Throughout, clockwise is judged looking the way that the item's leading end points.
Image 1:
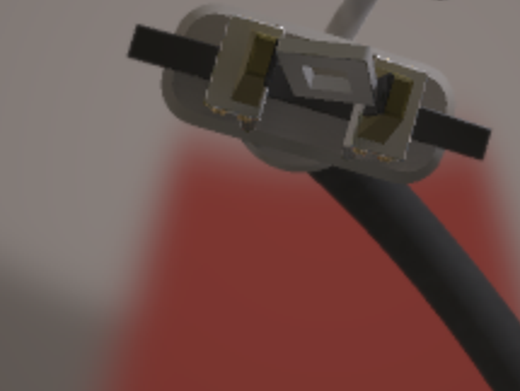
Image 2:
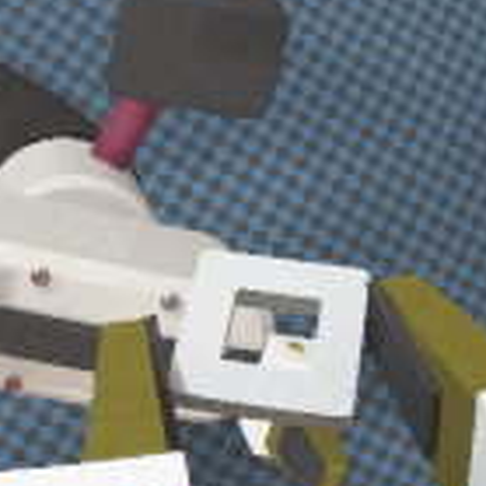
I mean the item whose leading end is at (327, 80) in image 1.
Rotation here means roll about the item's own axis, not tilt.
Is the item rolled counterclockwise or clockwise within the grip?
Clockwise
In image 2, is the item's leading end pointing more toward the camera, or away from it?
Away
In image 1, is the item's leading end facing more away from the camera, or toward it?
Toward
